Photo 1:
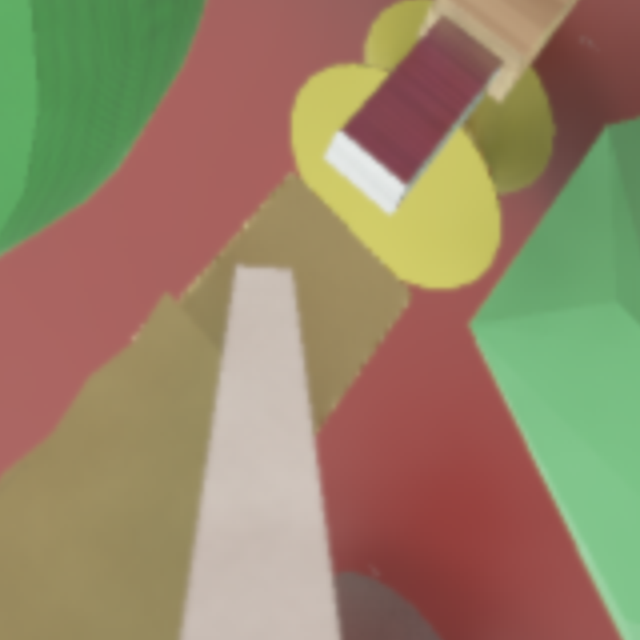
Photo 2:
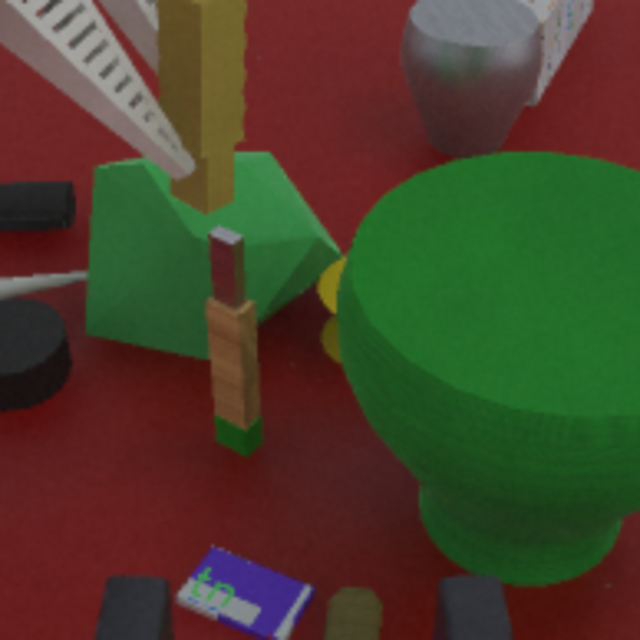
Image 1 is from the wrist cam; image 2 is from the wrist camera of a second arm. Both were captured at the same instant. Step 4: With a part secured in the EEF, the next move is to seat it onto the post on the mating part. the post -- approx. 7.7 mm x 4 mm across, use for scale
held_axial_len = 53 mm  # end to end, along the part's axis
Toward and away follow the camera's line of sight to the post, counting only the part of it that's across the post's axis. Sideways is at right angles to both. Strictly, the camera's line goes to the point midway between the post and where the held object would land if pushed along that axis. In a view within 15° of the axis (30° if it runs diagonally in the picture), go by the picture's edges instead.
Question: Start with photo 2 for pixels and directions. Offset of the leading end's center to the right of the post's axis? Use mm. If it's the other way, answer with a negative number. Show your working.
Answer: Leading end at [201, 198], post at [225, 235]
Gap along the axis ≈ 12.3 mm
Pushed straight on, it lands at [205, 239]
Its miss has a component of 20.8 px to the left
Scale that way ≈ 4.1 px/mm
Offset = 20.8 / 4.1 = 5.1 mm
=> -5.1
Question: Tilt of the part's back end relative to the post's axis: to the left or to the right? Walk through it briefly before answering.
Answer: Leading end at [201, 198]
30 mm back along its center line: [201, 84]
If it were straight, that would be at [193, 87]
The difference has a component of 7.7 px to the right
At about 4.47 px/mm, that's 7.7 / 4.47 = 1.7 mm
Its back end leans asin(1.7 / 30) = 3° that way, so its leading end points to the left
=> Right
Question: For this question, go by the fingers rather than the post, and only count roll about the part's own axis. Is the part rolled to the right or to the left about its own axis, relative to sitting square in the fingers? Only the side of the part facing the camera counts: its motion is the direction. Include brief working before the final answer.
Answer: Across its leading end, its midline runs from [187, 205] to [216, 191]
Square in the fingers, that would run from [193, 207] to [209, 188]
So it's rolled about 24° to the left
=> Left
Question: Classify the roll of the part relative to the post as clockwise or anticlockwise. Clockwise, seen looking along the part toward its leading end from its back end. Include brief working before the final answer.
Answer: Across its leading end, its midline runs from [187, 205] to [216, 191]
Matched to the post, that would run from [188, 206] to [214, 190]
So it's rolled about 8° clockwise
=> Clockwise
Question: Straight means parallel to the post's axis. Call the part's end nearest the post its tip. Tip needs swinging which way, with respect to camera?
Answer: Away from the camera.
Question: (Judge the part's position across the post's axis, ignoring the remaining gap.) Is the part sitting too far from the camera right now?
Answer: No
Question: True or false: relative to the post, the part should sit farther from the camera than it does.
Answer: True
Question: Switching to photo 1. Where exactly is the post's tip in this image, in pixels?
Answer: [364, 172]
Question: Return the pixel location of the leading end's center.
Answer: [333, 255]
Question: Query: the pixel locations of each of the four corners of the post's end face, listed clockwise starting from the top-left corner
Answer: [338, 130], [405, 187], [391, 214], [325, 158]
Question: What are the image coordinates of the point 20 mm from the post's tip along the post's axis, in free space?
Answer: [237, 325]
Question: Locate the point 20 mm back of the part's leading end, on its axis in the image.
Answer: [178, 451]
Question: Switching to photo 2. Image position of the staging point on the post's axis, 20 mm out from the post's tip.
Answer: [221, 166]
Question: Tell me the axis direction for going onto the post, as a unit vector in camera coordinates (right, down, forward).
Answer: [0.01, 0.78, 0.63]
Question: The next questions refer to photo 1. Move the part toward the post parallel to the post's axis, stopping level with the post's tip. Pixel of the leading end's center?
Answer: [405, 164]
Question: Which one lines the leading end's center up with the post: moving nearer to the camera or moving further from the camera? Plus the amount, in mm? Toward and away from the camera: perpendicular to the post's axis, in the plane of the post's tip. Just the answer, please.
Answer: Further, 4.7 mm
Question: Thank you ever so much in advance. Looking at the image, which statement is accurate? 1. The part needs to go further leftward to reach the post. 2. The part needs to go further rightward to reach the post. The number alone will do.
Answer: 1
